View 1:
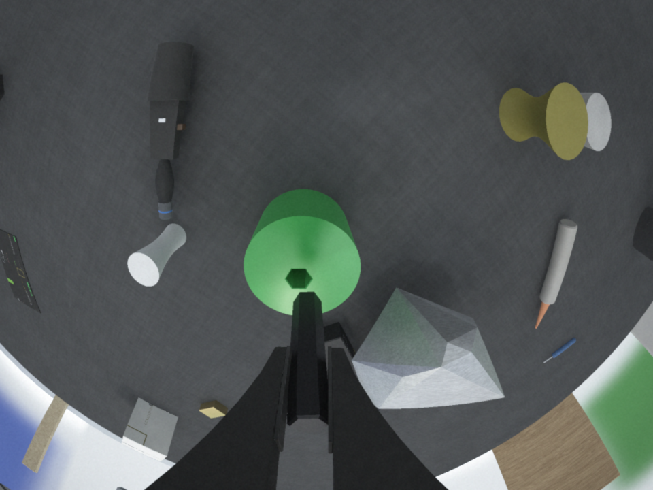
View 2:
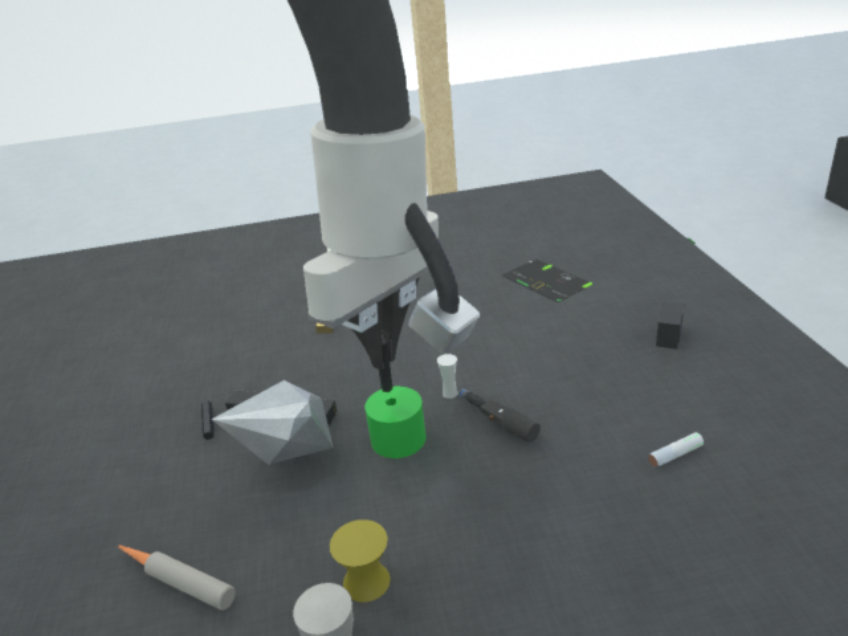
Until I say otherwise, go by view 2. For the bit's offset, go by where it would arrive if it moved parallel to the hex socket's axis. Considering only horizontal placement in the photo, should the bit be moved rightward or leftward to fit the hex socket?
It should be moved rightward.
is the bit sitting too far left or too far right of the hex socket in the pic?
too far left
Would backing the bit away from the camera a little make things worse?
No
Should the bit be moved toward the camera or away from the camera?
away from the camera
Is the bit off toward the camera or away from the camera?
toward the camera
